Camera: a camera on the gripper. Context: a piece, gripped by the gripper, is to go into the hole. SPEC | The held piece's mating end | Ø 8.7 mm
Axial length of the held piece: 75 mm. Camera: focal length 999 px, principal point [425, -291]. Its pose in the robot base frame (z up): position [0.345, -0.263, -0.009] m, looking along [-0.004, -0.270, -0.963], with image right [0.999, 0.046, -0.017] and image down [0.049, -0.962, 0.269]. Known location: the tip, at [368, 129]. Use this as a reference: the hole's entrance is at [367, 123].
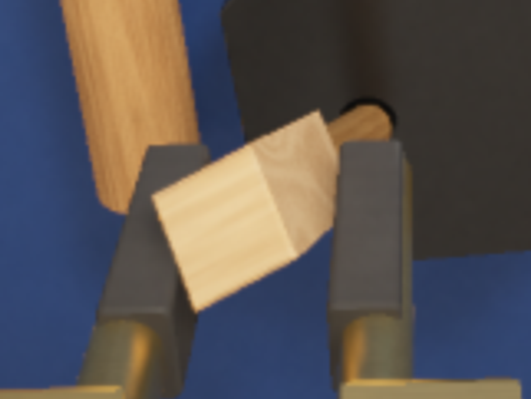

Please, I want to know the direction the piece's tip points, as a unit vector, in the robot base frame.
[0.18, -0.49, -0.85]

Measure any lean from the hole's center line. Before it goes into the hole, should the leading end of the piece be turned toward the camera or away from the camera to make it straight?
toward

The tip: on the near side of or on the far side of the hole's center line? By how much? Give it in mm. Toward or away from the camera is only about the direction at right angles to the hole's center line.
near side, 0.4 mm

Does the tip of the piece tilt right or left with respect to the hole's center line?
right

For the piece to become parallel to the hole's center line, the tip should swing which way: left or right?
left

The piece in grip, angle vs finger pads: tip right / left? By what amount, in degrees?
right, 11 degrees
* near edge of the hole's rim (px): [370, 99]
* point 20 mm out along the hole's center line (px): [359, 201]
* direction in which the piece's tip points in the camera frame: [0.17, 0.25, 0.95]
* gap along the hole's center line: 2.2 mm
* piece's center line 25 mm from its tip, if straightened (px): [357, 232]
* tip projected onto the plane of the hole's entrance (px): [369, 121]
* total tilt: 31 degrees
